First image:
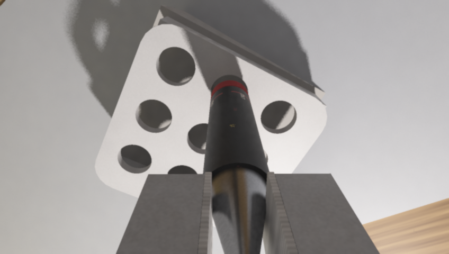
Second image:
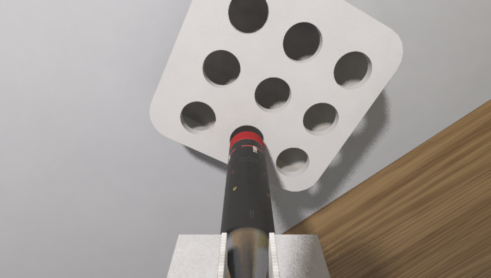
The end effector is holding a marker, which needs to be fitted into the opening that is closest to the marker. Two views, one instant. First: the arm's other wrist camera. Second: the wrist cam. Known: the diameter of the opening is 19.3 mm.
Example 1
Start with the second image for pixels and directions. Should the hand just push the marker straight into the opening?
Yes. It's lined up and straight, so slide it straight in.
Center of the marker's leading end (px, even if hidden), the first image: [229, 98]
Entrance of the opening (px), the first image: [229, 93]
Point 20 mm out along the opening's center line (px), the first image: [230, 107]
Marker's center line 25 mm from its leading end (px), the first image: [231, 118]
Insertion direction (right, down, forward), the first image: [-0.01, -0.42, 0.91]
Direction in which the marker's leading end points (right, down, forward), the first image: [-0.01, -0.42, 0.91]
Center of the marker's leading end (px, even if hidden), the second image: [246, 146]
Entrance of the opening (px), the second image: [246, 141]
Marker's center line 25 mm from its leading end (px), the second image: [247, 170]
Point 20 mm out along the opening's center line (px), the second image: [247, 158]
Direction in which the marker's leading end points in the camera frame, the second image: [0.00, -0.42, 0.91]
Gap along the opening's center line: 7.0 mm
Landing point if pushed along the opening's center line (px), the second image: [246, 140]
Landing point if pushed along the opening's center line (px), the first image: [229, 93]
